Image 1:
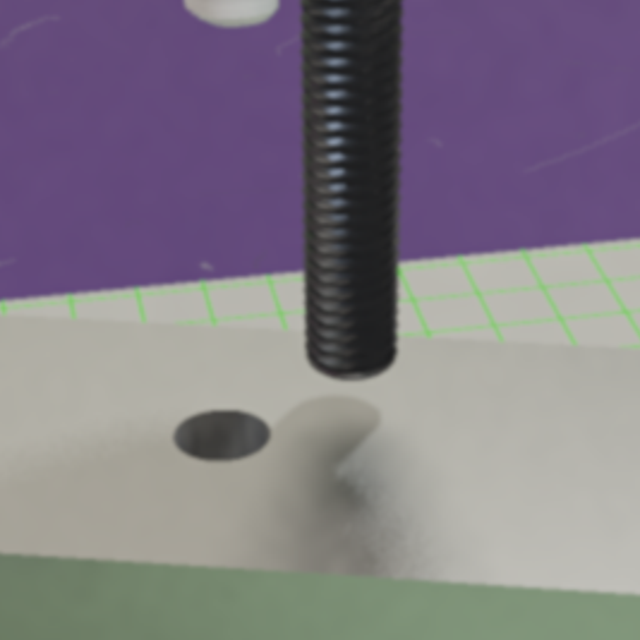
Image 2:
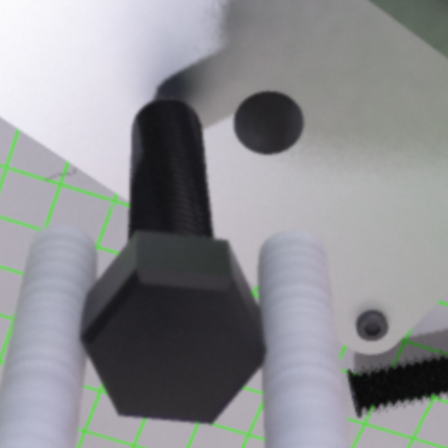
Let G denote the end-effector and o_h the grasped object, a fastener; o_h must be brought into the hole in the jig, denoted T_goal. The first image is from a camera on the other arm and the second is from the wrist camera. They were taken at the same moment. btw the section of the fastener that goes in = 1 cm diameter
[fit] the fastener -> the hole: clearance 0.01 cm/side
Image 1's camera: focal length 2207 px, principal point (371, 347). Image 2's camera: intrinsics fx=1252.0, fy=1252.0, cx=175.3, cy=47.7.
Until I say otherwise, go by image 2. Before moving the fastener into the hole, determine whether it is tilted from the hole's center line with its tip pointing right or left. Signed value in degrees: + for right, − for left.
-3
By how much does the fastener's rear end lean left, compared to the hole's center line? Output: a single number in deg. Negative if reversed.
-3
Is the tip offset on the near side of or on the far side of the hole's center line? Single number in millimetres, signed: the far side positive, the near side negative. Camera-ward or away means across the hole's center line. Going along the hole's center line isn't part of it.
-2.2
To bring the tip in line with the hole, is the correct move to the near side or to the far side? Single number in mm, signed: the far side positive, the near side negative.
2.2
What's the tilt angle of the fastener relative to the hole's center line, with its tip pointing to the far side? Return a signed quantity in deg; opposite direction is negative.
6
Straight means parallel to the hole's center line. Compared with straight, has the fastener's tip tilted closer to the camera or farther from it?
Farther from the camera.
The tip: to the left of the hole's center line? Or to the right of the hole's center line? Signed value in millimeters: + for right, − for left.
-14.4
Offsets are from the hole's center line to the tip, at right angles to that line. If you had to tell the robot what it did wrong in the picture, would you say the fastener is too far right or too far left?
I'd say it's too far left.
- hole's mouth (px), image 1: (222, 435)
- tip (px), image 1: (351, 355)
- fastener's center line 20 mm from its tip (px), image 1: (351, 194)
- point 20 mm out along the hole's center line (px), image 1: (214, 265)
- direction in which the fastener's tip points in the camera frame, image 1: [-0.01, 0.81, 0.59]
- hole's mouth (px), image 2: (268, 123)
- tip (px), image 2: (166, 128)
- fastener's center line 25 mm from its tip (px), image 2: (169, 199)
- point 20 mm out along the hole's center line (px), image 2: (274, 189)
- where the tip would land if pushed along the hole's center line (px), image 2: (168, 110)
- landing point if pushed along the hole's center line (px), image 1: (351, 406)
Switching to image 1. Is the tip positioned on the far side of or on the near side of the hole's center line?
far side
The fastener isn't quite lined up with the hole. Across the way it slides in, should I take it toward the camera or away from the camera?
toward
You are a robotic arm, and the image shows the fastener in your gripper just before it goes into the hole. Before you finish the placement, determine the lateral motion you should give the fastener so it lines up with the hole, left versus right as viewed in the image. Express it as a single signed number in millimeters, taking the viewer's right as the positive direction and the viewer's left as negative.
-13.7 mm
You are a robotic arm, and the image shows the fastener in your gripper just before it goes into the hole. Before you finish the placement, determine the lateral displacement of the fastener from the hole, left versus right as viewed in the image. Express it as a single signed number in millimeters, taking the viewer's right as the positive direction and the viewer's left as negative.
+13.7 mm
